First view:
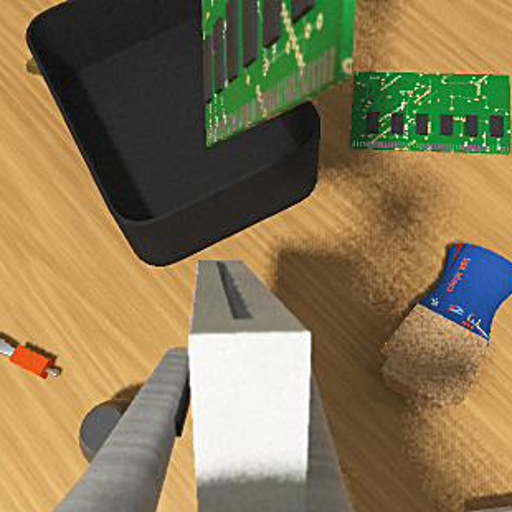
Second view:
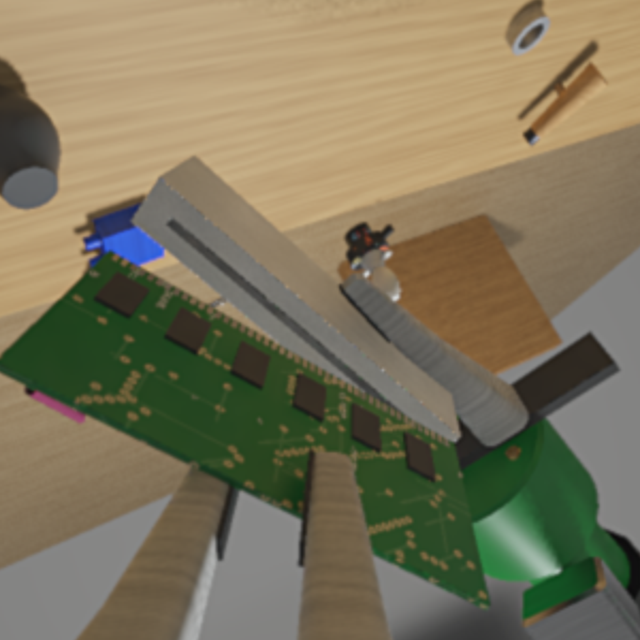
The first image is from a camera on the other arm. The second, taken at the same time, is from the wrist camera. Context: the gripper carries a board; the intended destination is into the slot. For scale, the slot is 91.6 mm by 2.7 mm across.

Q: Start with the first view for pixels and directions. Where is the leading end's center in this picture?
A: (250, 126)

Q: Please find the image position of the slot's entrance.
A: (227, 279)

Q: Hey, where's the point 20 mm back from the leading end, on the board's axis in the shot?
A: (249, 7)

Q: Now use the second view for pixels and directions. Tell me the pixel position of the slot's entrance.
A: (305, 336)

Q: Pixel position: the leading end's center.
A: (293, 355)

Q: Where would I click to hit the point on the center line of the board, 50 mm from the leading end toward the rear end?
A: (270, 484)

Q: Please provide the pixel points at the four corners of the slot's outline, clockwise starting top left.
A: (175, 219), (422, 429), (416, 435), (169, 228)

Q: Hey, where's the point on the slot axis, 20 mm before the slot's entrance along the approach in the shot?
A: (298, 366)

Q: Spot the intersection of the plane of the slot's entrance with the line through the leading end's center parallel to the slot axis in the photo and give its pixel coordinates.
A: (306, 310)

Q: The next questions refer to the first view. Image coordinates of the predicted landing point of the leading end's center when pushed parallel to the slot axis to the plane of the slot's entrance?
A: (251, 276)

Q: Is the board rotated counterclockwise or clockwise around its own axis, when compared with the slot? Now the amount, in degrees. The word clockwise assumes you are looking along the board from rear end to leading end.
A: Counterclockwise, 10°

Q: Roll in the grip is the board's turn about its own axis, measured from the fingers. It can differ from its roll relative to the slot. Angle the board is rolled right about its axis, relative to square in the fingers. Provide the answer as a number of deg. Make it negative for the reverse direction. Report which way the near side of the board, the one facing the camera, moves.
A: -28

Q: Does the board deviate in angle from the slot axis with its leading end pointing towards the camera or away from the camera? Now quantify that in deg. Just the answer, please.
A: Away, 2°

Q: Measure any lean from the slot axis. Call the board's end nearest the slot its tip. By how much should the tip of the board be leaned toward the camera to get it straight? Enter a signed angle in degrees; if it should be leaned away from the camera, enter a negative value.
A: 2°

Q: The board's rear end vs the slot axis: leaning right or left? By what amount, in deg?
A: 0°

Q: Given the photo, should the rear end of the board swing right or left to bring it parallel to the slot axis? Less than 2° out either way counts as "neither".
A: neither

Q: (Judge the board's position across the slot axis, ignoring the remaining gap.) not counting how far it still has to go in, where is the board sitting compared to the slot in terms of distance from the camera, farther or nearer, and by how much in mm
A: farther, 5 mm

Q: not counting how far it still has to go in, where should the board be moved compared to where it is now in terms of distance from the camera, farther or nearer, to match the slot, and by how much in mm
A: nearer, 5 mm

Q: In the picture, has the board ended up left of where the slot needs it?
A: No
